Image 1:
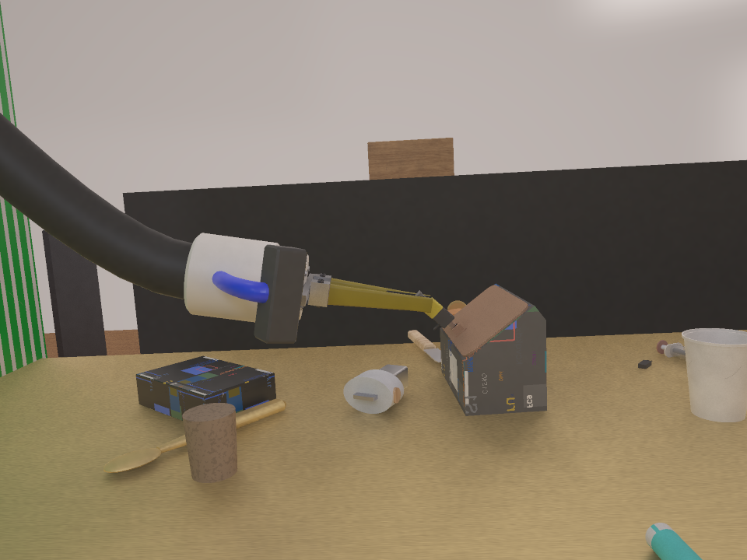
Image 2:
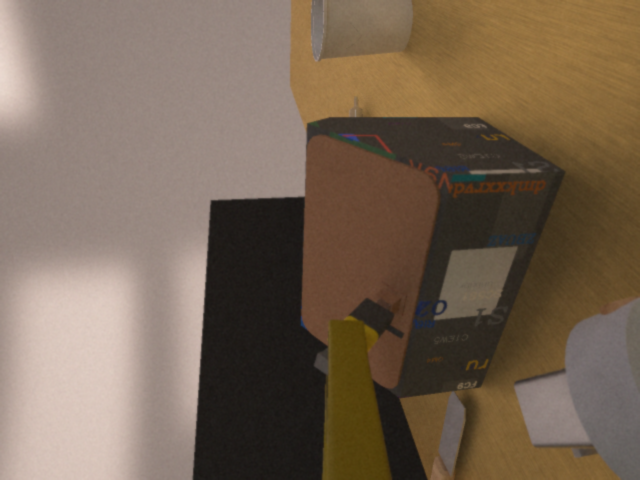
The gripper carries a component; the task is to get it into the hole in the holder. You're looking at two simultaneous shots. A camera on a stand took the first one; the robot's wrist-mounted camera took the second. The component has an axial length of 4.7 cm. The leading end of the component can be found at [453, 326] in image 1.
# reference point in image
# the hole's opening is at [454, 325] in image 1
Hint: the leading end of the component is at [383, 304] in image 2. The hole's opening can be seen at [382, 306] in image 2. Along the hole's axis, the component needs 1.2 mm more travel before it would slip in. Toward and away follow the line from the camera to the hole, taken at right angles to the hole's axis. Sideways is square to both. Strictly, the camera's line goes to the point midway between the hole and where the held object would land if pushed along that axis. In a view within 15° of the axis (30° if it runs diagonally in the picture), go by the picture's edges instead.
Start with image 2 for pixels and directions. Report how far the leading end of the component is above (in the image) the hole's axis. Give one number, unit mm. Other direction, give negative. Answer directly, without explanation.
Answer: 0.3

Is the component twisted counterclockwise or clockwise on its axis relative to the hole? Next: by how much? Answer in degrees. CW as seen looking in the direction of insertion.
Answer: Unclear from this view: somewhere between 24 degrees clockwise and 6 degrees counterclockwise. I'd look again from closer, or from another side.

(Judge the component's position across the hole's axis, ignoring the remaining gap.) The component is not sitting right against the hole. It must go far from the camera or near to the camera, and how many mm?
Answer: Far from the camera, by 3.0 mm.

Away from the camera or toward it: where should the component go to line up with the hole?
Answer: Away from it

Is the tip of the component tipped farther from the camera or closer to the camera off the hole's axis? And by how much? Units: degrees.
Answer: Farther, 10 degrees

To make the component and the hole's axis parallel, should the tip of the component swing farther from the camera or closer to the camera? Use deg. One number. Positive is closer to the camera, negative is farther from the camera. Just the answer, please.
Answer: 10

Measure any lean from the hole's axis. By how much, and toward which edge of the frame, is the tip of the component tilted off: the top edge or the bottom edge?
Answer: 6° toward the top edge

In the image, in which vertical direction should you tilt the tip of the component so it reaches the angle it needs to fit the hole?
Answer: Down
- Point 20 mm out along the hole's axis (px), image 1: [441, 309]
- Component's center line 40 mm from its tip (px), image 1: [422, 299]
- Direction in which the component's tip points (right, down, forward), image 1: [0.75, 0.63, 0.21]
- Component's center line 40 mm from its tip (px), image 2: [337, 356]
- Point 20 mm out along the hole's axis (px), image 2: [353, 329]
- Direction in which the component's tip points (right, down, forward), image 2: [0.53, -0.35, 0.77]
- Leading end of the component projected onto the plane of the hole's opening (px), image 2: [385, 303]
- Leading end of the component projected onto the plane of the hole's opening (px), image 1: [454, 327]
